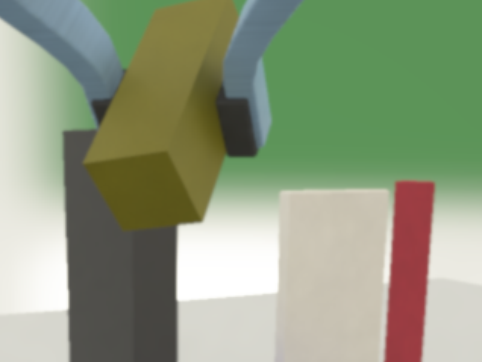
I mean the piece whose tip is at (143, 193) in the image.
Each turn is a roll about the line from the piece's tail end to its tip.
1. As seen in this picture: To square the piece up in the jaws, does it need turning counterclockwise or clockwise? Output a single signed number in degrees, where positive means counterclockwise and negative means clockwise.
-10.5
